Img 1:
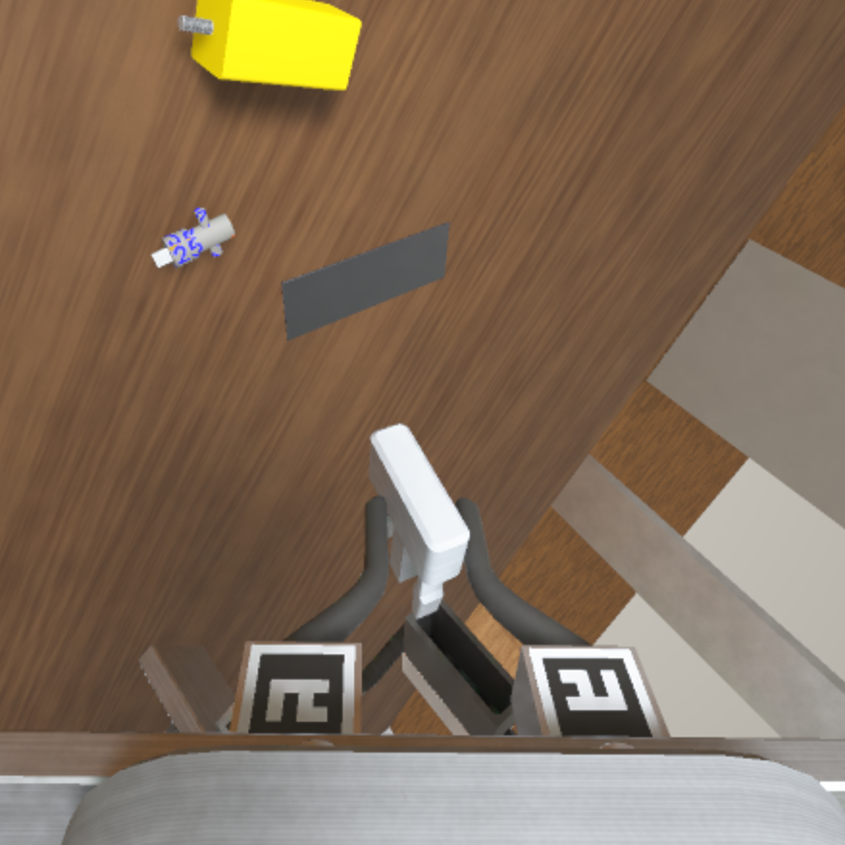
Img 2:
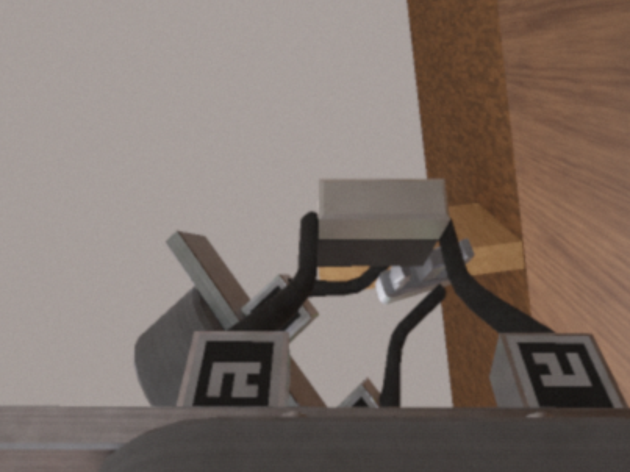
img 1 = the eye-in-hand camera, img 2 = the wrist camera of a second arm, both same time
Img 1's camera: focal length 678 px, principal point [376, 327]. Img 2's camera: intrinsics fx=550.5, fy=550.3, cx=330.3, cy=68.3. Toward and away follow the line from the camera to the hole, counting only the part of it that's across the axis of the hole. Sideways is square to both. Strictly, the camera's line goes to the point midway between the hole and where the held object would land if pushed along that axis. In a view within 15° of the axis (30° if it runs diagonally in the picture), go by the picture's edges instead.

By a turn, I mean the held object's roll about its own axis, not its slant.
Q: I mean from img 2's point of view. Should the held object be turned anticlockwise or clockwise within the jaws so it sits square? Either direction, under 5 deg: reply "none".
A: anticlockwise

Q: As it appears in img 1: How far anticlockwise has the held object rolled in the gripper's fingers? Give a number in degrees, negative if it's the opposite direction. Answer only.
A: 24

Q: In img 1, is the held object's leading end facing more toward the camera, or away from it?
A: away

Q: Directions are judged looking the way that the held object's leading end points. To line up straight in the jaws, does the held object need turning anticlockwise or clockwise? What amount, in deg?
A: clockwise, 24 deg
